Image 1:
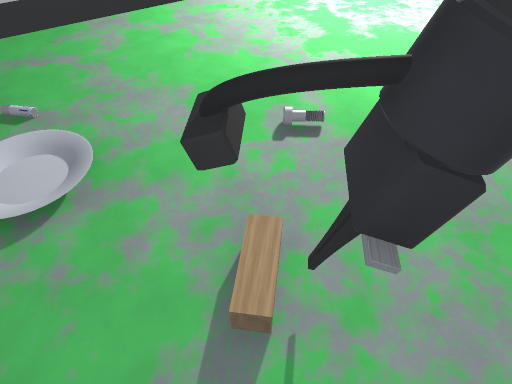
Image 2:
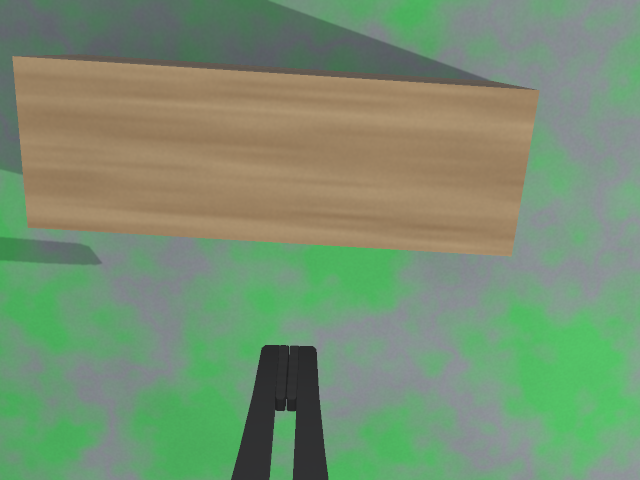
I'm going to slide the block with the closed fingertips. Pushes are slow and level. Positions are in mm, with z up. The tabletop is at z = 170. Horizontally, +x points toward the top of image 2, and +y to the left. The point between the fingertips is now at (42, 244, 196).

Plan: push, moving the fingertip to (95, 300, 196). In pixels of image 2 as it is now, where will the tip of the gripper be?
(3, 110)

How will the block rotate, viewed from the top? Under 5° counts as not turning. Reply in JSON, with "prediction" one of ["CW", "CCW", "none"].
{"prediction": "CW"}
